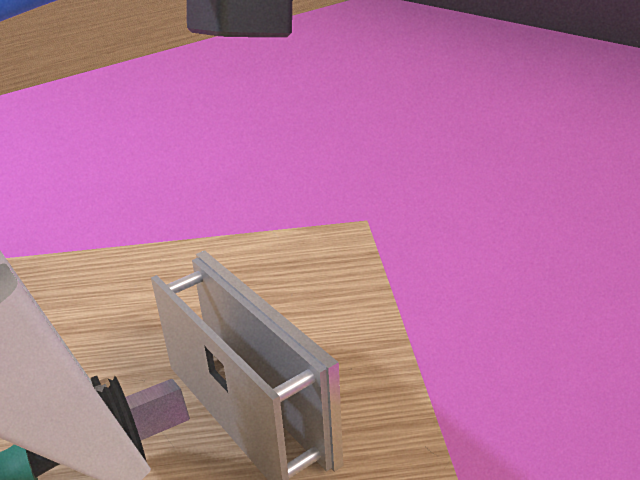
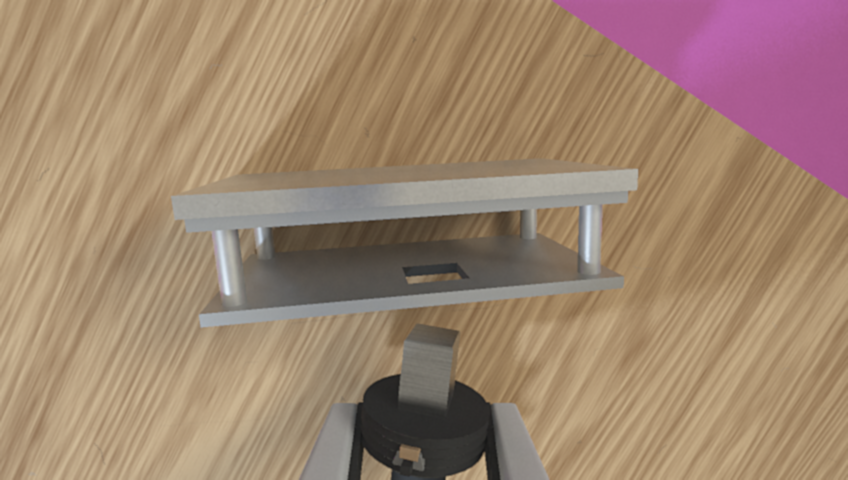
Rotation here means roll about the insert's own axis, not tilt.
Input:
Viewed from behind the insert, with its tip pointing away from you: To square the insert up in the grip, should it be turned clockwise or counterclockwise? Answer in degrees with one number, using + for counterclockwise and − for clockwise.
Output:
-13

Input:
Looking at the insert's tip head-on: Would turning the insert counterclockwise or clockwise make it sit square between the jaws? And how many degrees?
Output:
counterclockwise, 13°
